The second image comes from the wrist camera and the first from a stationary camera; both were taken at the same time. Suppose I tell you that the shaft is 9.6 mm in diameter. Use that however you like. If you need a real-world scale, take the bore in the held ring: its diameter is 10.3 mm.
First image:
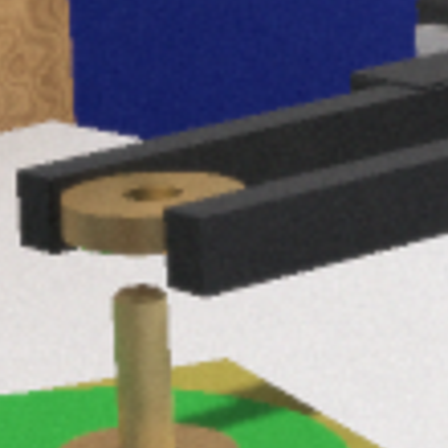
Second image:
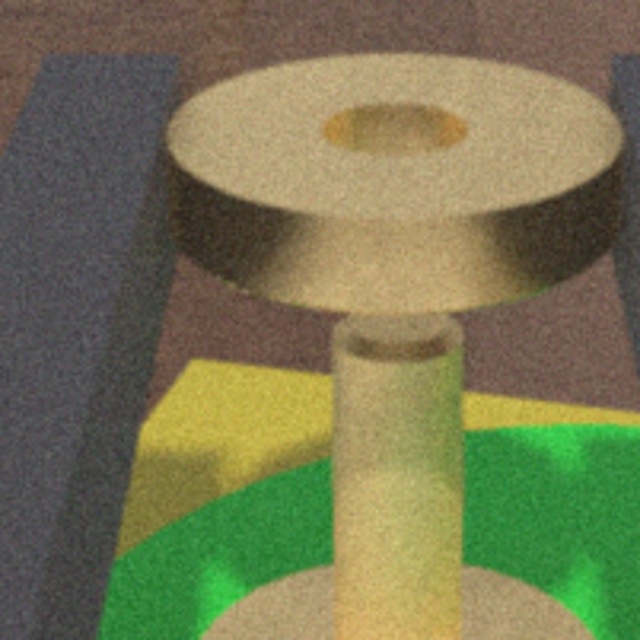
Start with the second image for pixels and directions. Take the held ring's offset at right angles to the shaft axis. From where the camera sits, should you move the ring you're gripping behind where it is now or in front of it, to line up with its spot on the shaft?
Behind
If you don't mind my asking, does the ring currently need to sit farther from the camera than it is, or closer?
farther
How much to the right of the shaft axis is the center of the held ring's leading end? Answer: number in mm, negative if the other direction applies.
0
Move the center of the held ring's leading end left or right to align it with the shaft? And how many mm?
0 mm
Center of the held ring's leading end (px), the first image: [154, 232]
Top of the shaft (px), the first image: [139, 290]
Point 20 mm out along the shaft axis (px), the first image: [133, 175]
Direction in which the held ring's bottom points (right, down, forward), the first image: [0.07, 0.95, 0.30]
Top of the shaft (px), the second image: [398, 320]
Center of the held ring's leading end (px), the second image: [394, 219]
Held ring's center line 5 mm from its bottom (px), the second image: [394, 152]
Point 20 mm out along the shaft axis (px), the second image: [398, 60]
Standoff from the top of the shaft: 9 mm
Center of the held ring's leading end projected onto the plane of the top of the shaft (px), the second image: [394, 342]
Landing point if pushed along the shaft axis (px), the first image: [156, 286]
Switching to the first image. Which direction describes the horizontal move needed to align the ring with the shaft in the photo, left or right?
Left
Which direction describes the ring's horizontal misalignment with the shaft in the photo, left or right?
Right
